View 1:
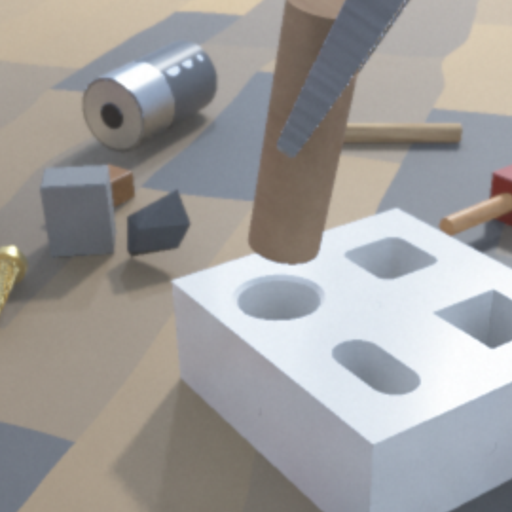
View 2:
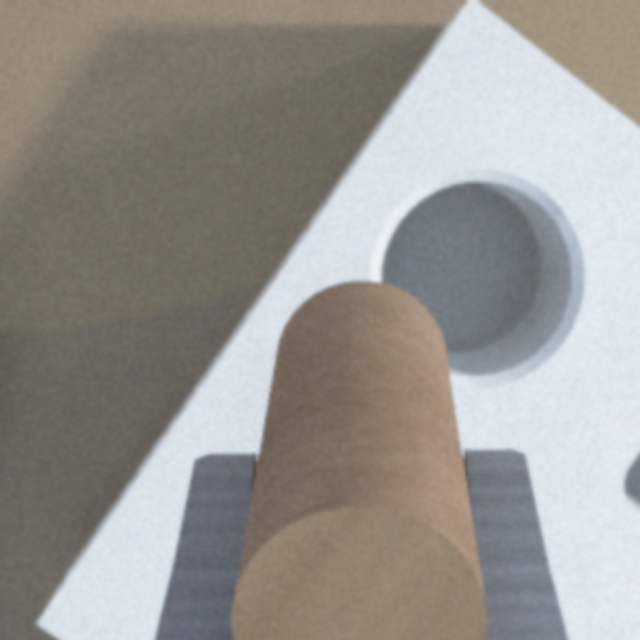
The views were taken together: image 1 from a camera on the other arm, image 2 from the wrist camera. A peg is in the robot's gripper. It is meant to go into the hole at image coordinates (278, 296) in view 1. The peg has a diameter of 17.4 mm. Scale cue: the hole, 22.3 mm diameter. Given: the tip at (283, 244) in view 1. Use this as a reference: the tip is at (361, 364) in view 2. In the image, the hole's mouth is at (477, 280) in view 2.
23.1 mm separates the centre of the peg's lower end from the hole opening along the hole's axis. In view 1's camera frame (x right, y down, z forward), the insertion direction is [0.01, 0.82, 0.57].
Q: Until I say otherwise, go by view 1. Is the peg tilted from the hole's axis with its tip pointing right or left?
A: Left

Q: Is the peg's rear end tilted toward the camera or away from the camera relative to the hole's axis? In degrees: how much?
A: Toward, 6 deg

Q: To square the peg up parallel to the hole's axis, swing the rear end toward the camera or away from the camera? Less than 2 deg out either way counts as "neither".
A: Away

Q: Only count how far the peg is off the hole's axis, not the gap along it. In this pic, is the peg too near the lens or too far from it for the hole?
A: Too near

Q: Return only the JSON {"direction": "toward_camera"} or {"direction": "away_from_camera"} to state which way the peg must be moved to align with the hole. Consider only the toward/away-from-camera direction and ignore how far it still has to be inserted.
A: {"direction": "away_from_camera"}

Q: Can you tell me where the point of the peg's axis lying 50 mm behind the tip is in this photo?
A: (322, 38)

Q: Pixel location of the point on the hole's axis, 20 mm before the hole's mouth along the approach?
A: (277, 227)

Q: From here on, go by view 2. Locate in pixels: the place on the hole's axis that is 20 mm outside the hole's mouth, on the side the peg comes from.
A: (497, 293)

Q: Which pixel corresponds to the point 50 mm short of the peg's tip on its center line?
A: (359, 577)

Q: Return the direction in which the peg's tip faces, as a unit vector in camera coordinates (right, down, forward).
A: [0.00, -0.43, 0.90]

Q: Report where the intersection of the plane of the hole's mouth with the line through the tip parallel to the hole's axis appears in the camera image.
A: (355, 341)

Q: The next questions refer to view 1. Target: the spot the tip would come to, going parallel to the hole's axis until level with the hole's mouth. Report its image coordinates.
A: (285, 327)
